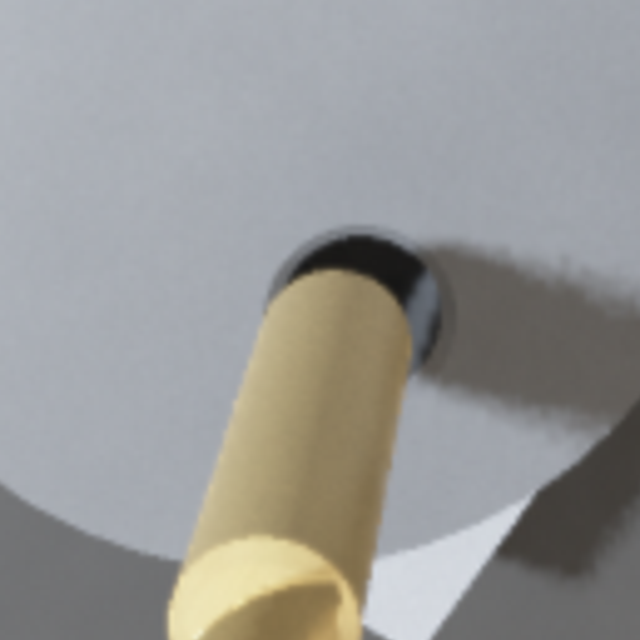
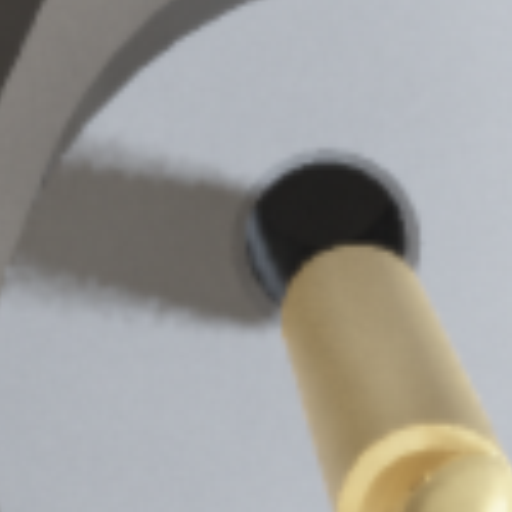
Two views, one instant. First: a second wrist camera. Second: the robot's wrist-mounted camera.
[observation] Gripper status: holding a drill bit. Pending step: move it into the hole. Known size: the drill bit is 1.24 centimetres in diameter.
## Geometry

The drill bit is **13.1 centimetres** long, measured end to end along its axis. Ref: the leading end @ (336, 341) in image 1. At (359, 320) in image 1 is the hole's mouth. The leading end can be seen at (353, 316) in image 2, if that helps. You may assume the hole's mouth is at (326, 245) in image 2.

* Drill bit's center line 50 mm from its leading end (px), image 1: (275, 582)
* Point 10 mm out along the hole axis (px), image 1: (359, 358)
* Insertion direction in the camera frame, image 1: [0.07, -0.49, 0.87]
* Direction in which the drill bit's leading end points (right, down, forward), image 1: [0.14, -0.49, 0.86]
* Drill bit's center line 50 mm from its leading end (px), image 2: (418, 484)
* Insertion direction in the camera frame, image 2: [0.00, -0.42, 0.91]
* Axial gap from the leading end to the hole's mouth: 14 mm
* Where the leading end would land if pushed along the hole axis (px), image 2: (351, 277)
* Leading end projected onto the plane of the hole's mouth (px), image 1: (337, 286)

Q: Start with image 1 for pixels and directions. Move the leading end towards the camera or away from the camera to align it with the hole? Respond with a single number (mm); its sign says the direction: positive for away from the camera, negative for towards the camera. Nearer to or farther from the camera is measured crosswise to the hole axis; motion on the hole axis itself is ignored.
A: 3

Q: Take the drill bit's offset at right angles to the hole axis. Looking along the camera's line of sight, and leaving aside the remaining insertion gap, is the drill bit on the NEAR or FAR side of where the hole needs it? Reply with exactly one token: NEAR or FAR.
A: NEAR

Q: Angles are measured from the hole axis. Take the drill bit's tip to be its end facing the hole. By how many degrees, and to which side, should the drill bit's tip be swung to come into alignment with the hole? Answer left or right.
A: 4 degrees, left

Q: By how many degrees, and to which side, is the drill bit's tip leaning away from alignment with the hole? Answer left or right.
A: 4 degrees, right

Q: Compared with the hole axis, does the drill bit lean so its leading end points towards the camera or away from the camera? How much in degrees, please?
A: 0 degrees
